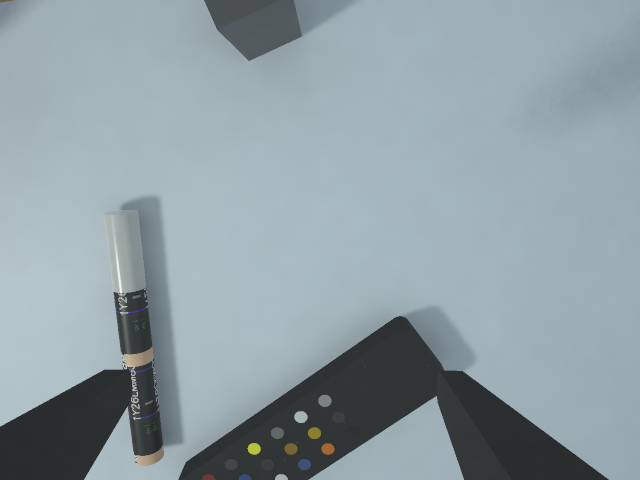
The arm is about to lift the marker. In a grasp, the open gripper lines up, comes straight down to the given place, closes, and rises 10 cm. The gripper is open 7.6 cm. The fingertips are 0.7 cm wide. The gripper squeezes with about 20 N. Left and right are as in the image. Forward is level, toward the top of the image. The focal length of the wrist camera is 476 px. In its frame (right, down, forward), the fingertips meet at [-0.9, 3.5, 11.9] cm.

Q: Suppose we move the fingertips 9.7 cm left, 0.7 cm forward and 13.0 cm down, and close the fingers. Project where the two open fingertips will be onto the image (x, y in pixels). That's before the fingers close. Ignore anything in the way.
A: [42, 241] and [189, 242]

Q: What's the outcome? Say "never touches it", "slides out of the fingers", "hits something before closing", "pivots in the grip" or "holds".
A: holds
